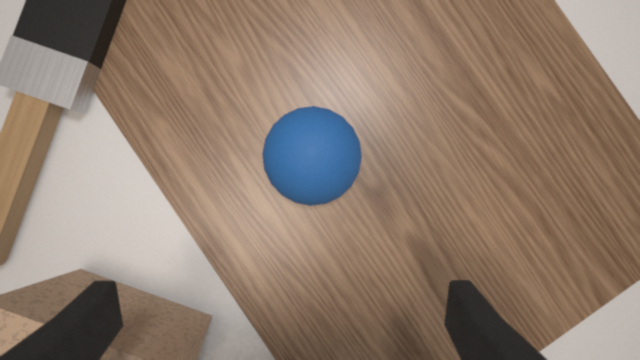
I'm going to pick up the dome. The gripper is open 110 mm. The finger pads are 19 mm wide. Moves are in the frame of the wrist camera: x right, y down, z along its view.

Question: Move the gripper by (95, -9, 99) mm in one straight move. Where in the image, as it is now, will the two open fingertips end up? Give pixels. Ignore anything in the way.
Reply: (368, 236) and (555, 236)

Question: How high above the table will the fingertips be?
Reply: -17 mm

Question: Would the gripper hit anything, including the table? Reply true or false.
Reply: true

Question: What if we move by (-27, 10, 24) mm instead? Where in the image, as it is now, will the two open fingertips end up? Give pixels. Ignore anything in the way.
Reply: (81, 311) and (359, 311)

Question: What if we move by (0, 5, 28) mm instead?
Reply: (154, 296) and (424, 295)
